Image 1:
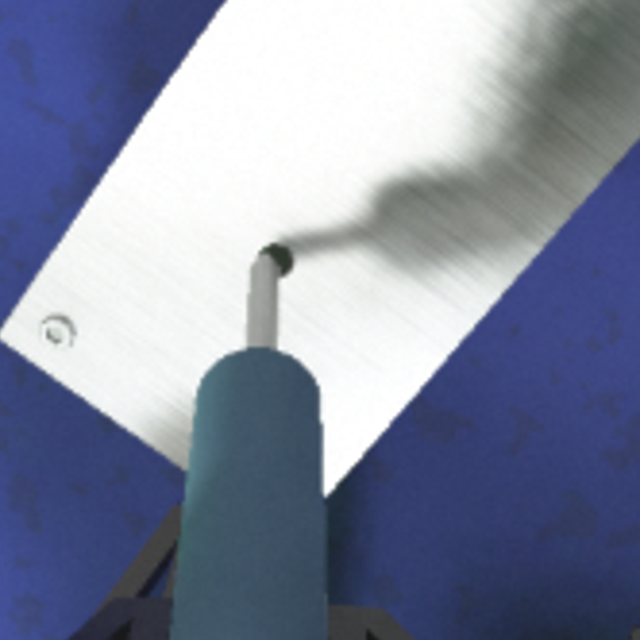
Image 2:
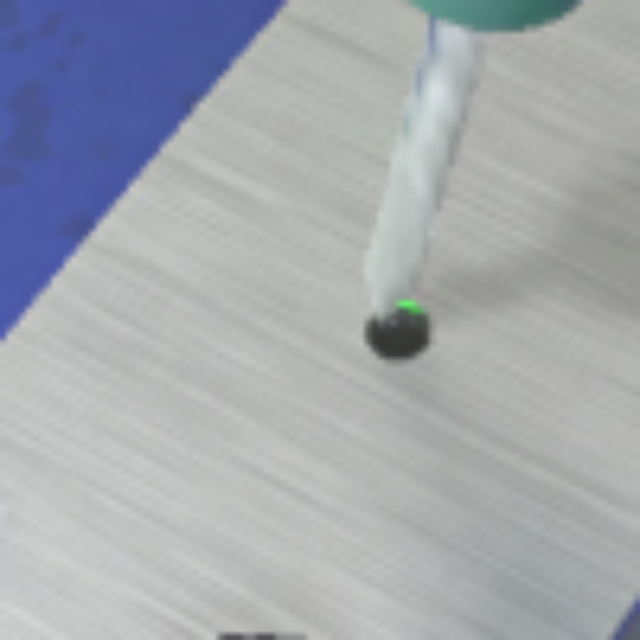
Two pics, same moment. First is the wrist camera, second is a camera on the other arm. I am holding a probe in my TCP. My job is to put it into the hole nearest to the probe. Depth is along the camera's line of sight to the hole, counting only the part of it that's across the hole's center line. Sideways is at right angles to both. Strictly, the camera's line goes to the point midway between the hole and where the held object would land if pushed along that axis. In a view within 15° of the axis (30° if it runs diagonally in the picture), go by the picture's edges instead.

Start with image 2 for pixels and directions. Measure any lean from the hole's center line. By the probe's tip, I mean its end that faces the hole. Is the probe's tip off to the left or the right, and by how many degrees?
The left, 12°

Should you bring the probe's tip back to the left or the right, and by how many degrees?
The right, 12°

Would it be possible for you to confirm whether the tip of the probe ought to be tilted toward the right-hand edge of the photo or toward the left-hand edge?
It ought to be tilted toward the right-hand edge.

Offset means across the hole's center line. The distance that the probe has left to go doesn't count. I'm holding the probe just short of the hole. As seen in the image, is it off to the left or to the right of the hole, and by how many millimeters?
To the left, 1.0 mm

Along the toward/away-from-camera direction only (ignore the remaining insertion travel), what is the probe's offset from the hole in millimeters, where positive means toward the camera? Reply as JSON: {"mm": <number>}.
{"mm": -0.9}

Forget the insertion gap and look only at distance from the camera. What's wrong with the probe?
Too far from the camera.

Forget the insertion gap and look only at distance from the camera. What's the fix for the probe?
Move it toward the camera.
